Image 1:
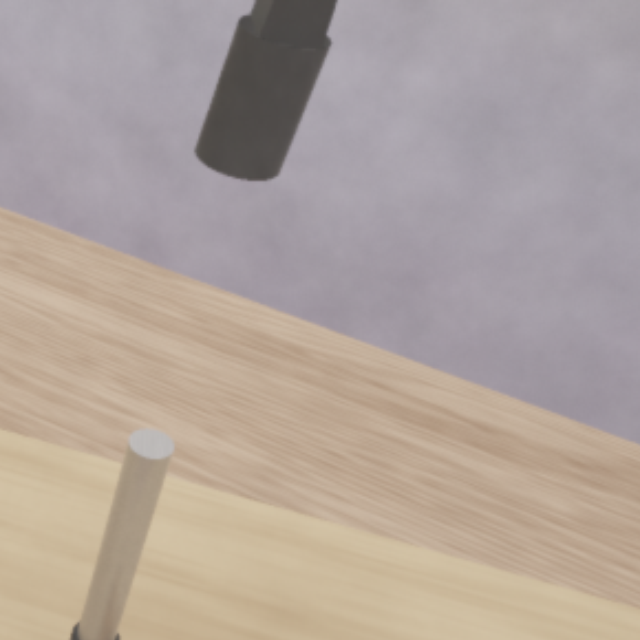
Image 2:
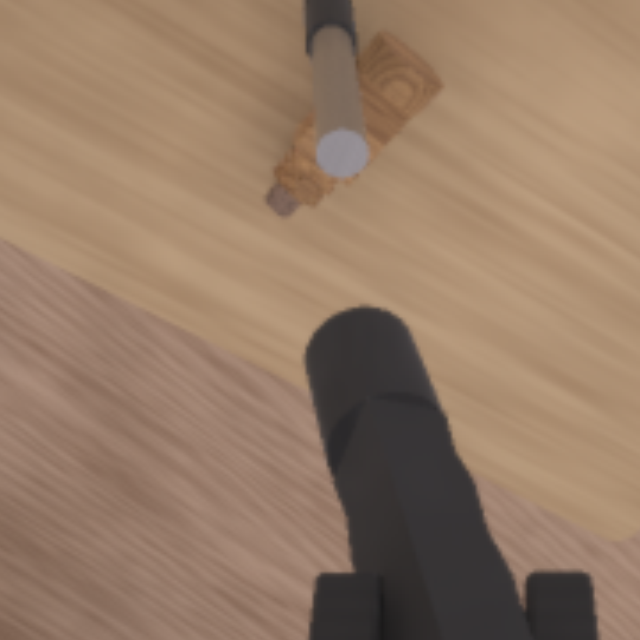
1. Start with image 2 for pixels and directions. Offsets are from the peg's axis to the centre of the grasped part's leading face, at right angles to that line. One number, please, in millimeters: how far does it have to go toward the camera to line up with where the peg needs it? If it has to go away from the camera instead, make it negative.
+1.6 mm

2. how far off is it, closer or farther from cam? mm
farther, 1.6 mm

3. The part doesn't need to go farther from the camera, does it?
No, it doesn't.

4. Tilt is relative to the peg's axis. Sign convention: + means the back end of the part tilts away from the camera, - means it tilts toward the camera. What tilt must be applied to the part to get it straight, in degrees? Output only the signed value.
+2

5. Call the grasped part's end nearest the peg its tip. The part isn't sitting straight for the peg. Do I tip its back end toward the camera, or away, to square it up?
Away

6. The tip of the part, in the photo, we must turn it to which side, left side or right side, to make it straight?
right

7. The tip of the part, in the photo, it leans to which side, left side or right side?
left

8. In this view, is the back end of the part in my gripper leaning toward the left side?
No
